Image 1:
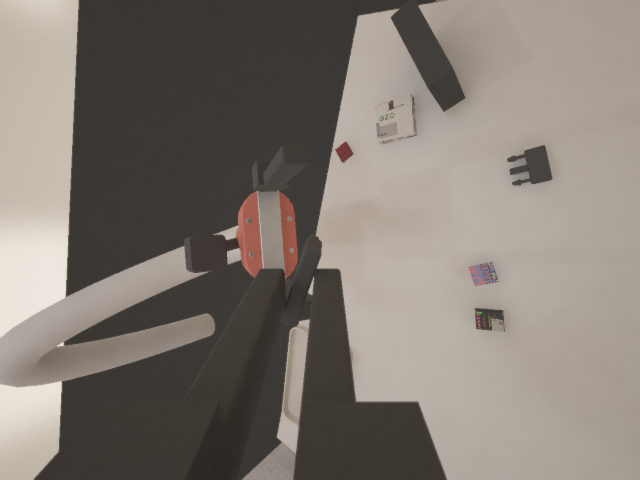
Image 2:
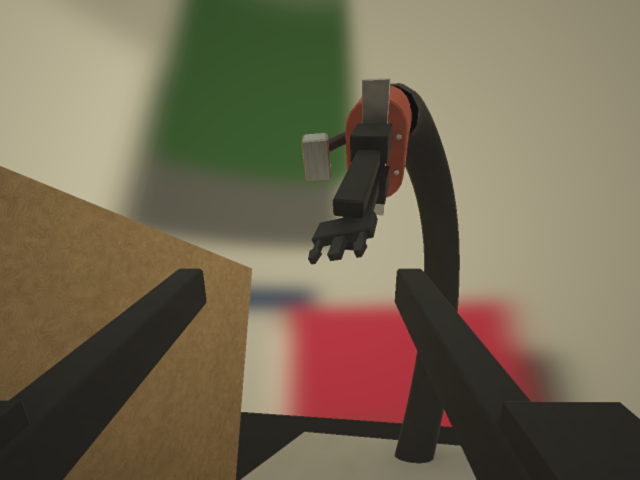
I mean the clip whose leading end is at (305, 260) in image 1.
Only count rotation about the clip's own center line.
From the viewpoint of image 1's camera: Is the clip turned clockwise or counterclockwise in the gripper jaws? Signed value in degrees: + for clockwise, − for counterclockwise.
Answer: 19
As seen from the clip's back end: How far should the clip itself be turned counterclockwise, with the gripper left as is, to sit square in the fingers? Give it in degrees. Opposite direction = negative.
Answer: 19
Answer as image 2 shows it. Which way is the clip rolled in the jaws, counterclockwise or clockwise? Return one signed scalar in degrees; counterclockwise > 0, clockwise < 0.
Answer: 19
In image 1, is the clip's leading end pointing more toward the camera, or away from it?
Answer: Away
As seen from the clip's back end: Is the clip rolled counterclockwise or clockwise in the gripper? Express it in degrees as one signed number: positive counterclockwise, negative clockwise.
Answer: -19
